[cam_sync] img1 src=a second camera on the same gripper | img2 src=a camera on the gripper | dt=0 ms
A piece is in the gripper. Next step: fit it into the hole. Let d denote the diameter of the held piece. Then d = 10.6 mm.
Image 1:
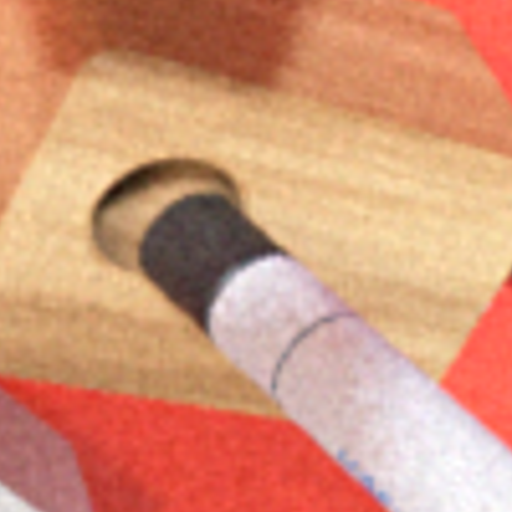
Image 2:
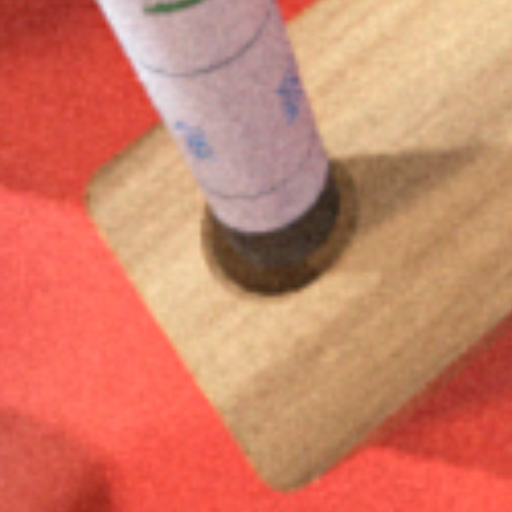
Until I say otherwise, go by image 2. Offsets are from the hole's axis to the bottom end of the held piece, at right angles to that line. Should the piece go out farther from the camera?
Yes
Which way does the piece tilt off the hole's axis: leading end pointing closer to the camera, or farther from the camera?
Farther
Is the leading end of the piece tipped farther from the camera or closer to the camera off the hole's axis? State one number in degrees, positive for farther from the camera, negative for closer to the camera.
+7
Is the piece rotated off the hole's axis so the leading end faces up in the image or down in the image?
Down
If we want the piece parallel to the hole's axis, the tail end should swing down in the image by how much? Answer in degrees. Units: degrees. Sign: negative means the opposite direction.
+16
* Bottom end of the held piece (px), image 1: (183, 234)
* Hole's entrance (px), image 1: (170, 222)
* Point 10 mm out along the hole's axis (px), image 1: (196, 287)
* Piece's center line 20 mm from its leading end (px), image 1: (305, 346)
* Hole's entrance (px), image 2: (280, 220)
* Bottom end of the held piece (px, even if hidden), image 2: (284, 214)
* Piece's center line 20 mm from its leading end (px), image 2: (256, 148)
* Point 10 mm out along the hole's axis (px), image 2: (249, 222)
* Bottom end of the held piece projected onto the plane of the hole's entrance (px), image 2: (289, 214)
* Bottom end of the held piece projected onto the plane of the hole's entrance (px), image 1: (179, 225)
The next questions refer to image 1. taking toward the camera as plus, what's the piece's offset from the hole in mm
-1 mm
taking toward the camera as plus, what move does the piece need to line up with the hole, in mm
+1 mm
